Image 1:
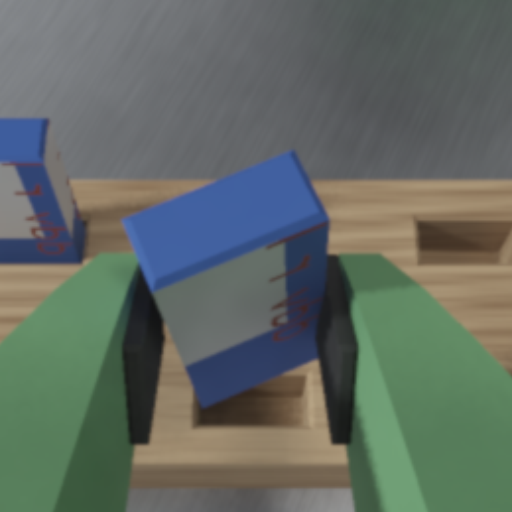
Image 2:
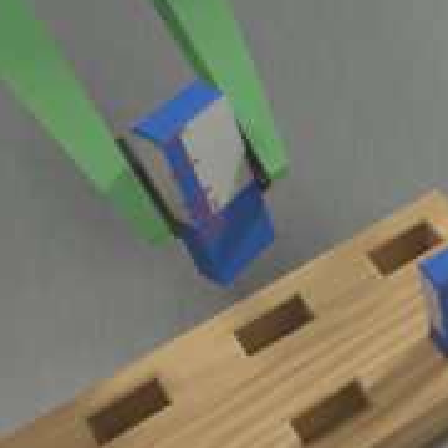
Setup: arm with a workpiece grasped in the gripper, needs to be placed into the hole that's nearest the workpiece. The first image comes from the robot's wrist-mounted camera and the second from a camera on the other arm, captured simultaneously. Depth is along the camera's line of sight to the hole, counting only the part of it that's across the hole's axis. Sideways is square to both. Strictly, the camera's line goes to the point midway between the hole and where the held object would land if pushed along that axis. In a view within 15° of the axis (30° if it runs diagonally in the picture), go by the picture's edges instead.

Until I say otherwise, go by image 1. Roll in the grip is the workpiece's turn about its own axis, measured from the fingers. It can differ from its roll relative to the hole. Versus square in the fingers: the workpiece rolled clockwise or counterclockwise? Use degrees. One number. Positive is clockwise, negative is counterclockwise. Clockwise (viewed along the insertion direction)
-23

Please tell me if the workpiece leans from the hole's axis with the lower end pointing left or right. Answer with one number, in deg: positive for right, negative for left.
4

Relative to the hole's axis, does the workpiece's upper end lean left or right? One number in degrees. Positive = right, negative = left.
-4

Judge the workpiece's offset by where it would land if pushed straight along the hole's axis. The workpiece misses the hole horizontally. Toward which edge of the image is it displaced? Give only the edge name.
left

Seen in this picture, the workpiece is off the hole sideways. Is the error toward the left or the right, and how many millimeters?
Toward the left, 0.6 mm

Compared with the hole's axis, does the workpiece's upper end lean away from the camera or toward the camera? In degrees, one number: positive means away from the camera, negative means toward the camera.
-4

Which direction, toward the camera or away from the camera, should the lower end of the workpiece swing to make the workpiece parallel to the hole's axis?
toward

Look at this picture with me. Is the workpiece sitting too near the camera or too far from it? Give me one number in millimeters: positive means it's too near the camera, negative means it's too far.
+2.9 mm

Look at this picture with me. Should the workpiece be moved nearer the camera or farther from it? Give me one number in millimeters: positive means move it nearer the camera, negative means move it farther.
-2.9 mm

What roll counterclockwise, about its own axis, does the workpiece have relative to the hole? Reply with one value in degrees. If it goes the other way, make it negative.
23
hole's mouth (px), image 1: (253, 398)
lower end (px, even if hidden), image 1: (250, 359)
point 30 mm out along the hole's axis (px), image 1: (256, 317)
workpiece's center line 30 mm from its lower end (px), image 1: (232, 262)
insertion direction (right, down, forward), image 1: [0.00, 0.40, 0.92]
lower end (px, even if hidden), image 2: (239, 257)
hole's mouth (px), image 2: (272, 324)
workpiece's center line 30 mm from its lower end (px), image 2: (194, 150)
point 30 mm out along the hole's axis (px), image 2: (232, 249)
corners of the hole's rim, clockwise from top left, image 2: (231, 330), (295, 293), (312, 317), (247, 356)
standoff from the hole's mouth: 23.4 mm
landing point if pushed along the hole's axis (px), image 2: (269, 314)
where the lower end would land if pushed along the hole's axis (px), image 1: (248, 416)
